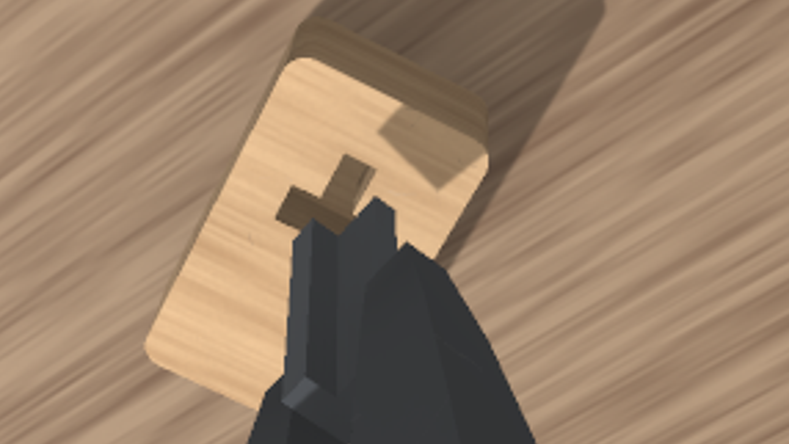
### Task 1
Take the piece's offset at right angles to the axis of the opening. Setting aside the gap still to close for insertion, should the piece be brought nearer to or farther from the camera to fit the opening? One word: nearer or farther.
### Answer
farther
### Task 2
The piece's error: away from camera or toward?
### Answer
Toward the camera.
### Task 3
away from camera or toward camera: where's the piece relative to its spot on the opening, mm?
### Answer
toward camera, 0.8 mm
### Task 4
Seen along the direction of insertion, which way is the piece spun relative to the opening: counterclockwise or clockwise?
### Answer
It's spun clockwise.
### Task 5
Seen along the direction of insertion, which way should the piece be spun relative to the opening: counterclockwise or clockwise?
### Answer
It should be spun counterclockwise.
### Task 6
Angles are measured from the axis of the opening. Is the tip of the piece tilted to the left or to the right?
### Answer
The tip is tilted to the left.
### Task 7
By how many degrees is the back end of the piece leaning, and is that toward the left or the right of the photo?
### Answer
4°, toward the right.
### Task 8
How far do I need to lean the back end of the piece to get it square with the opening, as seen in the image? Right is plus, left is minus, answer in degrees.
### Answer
-4°
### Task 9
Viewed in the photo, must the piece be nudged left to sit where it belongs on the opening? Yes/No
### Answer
Yes
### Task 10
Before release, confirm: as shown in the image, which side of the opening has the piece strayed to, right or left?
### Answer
Right
